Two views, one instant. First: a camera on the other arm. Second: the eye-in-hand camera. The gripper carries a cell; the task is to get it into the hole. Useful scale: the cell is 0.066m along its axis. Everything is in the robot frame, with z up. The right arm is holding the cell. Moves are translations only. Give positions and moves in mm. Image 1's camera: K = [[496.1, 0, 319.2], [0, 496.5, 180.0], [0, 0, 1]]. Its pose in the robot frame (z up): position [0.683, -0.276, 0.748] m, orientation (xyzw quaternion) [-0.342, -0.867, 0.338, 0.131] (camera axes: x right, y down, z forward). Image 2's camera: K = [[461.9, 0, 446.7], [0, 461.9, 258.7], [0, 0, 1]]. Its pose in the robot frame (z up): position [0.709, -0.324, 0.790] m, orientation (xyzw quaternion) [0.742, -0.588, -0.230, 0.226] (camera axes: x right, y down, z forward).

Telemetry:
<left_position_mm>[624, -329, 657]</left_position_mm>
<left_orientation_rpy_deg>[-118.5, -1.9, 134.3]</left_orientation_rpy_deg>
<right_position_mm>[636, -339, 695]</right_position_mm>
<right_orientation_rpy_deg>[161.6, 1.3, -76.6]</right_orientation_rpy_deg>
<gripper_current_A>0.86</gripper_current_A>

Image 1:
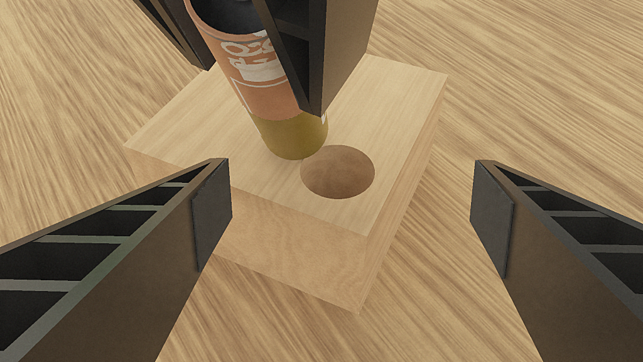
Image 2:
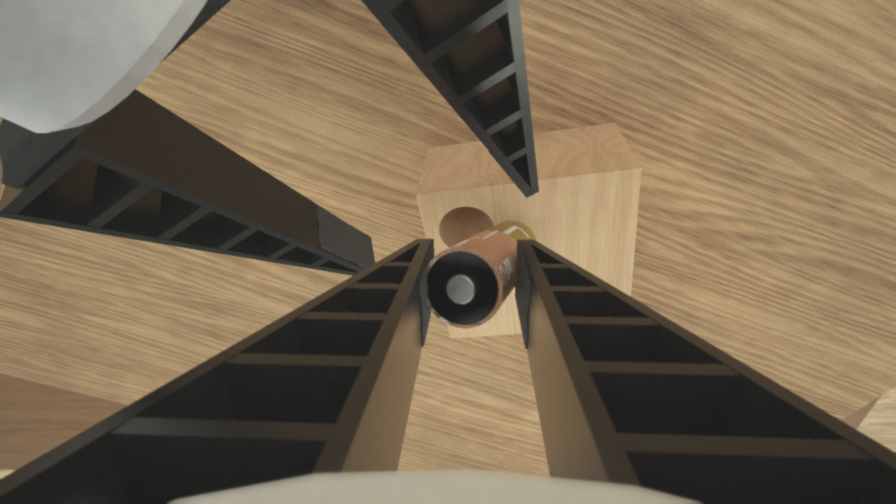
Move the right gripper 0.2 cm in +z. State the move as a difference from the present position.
[0, 0, 2]
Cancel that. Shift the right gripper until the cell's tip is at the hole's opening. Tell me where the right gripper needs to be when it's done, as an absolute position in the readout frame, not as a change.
[635, -323, 690]
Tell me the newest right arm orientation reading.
[161.6, 1.3, -76.6]
